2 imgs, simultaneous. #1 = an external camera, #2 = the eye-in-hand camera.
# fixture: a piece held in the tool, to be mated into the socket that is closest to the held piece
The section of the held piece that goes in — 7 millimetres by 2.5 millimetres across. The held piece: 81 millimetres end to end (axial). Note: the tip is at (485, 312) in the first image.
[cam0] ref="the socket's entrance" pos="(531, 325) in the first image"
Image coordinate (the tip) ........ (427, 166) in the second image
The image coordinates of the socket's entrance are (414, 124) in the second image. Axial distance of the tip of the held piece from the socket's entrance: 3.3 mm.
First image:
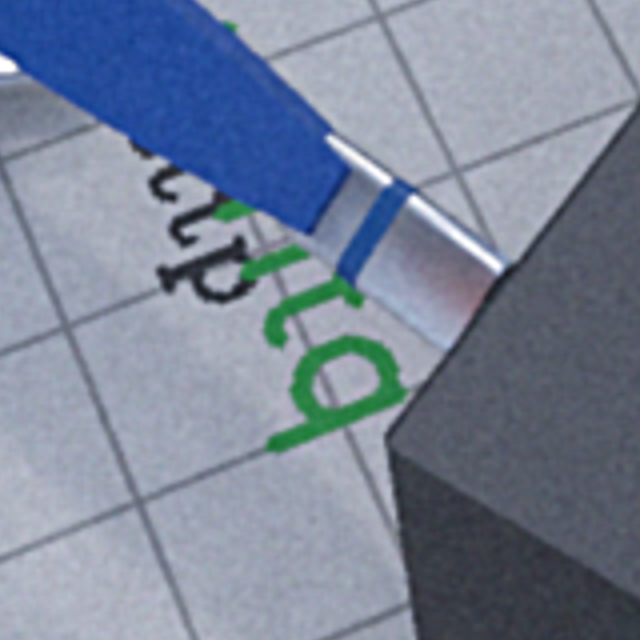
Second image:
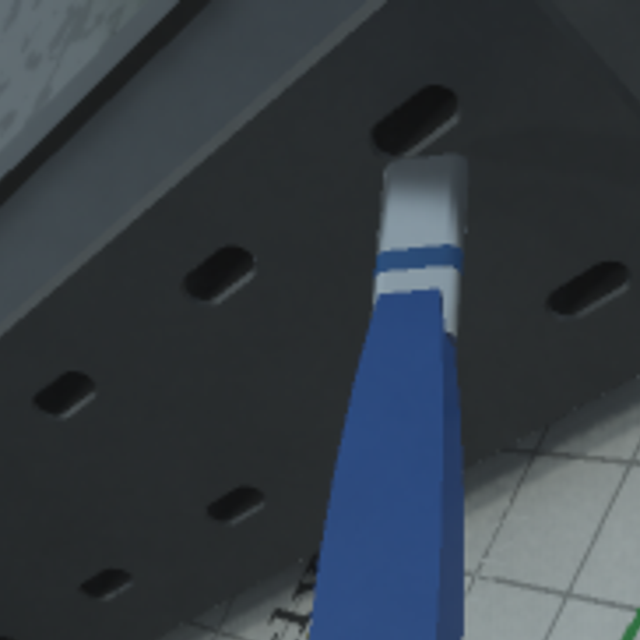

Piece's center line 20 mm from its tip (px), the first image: (257, 142)
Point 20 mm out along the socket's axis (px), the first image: (255, 164)
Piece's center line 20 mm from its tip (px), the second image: (408, 398)
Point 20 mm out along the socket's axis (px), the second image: (400, 316)
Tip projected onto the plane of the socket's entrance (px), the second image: (429, 137)
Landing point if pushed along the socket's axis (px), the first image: (531, 339)
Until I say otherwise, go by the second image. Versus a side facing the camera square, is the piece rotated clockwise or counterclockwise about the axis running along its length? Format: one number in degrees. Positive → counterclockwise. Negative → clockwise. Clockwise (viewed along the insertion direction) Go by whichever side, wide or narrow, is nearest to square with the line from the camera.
17
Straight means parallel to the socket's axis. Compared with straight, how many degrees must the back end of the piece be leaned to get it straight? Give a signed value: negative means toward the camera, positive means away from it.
-13°
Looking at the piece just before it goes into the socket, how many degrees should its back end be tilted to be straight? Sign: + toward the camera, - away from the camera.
+13°
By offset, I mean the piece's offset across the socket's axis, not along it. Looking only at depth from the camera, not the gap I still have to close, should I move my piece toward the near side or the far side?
Toward the near side.
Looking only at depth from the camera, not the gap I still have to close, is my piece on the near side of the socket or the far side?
It's on the far side.
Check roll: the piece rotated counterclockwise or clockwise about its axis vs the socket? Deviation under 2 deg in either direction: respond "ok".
Clockwise
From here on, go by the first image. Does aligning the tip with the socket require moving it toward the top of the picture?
Yes
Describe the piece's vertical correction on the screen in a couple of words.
Move it up
